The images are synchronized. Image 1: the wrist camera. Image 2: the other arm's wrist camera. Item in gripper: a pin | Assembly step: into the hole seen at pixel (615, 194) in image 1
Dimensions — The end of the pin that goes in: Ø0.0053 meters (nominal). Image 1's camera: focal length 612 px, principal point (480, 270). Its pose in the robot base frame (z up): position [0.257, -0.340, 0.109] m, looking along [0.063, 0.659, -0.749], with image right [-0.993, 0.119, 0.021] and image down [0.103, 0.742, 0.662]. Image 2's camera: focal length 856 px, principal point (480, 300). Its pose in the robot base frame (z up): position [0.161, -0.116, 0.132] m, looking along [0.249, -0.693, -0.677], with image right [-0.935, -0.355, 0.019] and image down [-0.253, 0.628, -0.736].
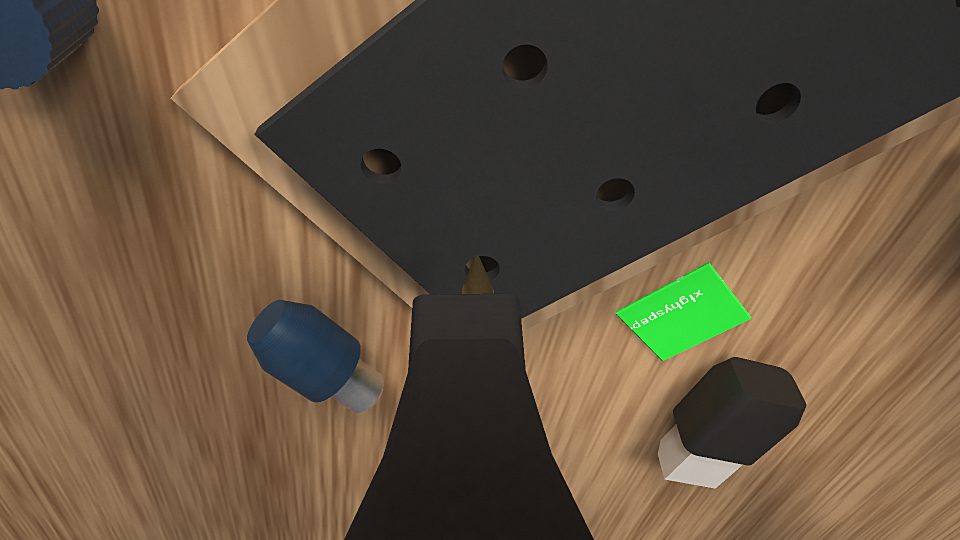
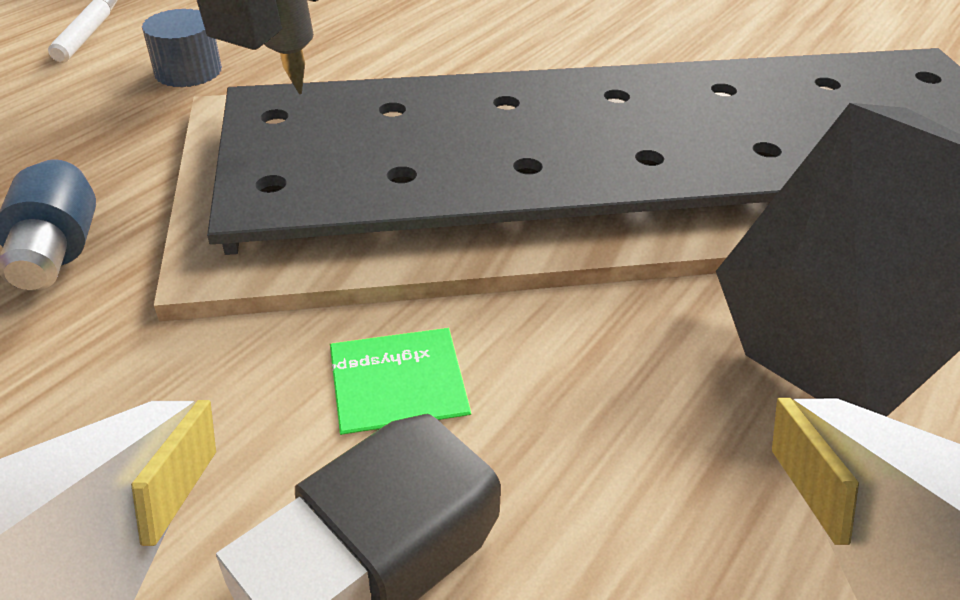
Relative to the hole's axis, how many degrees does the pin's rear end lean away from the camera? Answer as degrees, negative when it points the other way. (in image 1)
6
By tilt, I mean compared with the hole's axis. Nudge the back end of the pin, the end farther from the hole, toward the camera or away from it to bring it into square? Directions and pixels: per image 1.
Toward the camera
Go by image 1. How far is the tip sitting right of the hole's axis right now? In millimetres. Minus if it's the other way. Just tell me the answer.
-26.2
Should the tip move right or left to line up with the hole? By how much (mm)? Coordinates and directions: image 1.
Right, 26.2 mm
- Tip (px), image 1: (476, 256)
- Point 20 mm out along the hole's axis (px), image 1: (637, 264)
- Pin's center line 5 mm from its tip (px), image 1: (477, 278)
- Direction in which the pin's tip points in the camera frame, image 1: [-0.02, -0.74, 0.68]
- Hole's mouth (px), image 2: (401, 174)
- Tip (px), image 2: (300, 93)
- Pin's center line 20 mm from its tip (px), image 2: (283, 16)
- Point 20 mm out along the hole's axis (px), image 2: (397, 100)
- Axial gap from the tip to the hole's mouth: 15.5 mm
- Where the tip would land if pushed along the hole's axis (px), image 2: (307, 149)
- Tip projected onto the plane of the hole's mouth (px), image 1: (475, 204)
